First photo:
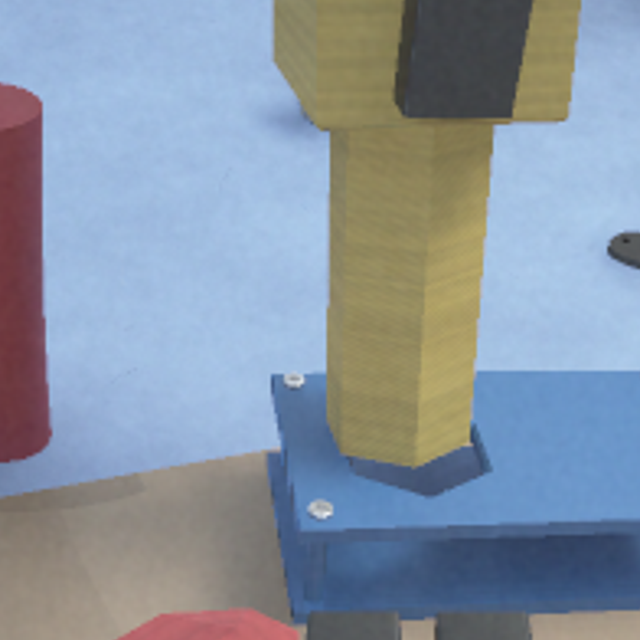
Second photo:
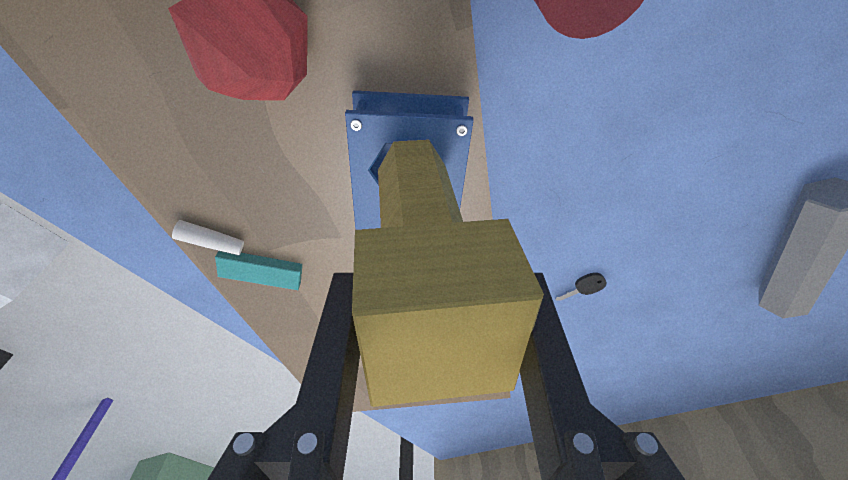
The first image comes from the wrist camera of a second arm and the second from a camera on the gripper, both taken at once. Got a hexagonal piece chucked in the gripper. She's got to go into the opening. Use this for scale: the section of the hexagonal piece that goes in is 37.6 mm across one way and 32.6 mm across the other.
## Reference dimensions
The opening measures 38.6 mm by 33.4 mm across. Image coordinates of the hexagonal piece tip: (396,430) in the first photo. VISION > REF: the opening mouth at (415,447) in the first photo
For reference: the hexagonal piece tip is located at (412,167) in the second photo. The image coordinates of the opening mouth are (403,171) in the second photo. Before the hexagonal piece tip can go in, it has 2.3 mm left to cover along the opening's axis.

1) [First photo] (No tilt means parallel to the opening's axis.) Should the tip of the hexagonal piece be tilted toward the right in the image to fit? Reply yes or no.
no
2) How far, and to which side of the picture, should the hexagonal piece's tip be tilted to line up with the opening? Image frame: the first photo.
4° to the left
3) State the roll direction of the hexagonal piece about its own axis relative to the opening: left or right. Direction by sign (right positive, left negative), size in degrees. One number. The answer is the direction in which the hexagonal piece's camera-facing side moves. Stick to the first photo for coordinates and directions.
3
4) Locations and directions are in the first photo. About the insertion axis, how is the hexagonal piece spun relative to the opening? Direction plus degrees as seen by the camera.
CCW 3°
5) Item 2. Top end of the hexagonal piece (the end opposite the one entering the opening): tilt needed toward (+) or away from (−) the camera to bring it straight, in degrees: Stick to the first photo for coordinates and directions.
6°
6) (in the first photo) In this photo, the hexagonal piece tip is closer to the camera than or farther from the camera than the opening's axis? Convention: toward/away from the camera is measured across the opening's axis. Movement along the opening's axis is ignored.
Farther
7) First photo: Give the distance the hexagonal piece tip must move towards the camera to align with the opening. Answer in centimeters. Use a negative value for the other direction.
0.33
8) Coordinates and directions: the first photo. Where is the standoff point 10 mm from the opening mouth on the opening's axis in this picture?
(420,414)
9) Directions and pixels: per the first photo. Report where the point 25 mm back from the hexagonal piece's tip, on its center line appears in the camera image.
(400,338)
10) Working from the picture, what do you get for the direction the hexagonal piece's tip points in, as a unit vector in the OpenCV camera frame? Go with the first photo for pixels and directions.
[-0.03, 0.85, 0.53]
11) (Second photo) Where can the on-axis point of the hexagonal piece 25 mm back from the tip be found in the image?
(416,192)
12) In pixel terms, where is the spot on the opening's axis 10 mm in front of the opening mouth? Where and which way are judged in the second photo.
(403,181)
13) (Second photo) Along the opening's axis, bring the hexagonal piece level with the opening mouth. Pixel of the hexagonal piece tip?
(412,165)
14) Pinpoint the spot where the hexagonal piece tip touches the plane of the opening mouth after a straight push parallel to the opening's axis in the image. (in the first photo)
(395,437)
